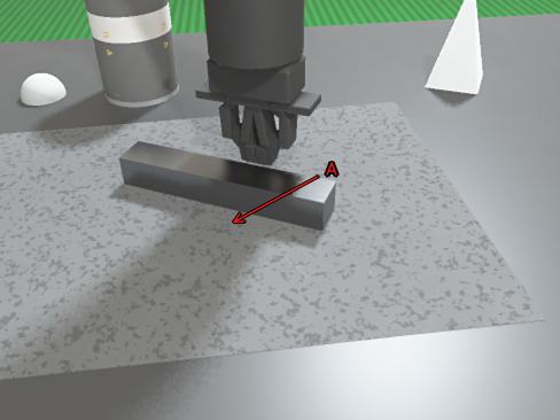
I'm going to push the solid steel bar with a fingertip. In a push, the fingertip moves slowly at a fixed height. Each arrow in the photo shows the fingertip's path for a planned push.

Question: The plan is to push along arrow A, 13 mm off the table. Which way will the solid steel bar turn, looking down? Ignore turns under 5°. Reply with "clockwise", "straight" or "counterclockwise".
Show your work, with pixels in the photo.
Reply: The push goes from (317, 176) to (234, 221).
In the photo, it goes mostly left.
The center of mass is at (223, 182).
The push's line passes below the center of mass.
Pushing left, below the center of mass, turns it clockwise.
Answer: clockwise
